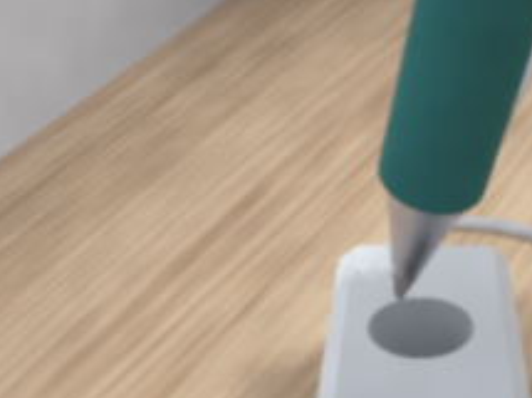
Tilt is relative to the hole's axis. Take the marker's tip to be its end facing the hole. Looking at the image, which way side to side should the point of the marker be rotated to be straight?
Right
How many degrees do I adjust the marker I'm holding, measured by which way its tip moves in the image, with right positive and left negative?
11°
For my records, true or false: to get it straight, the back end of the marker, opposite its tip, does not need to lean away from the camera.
False
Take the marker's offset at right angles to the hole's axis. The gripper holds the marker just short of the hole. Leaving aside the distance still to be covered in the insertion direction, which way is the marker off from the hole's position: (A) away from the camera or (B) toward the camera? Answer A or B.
A
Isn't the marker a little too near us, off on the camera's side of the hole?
No
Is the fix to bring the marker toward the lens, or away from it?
Toward the lens, 6.7 mm.
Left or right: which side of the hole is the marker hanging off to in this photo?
left
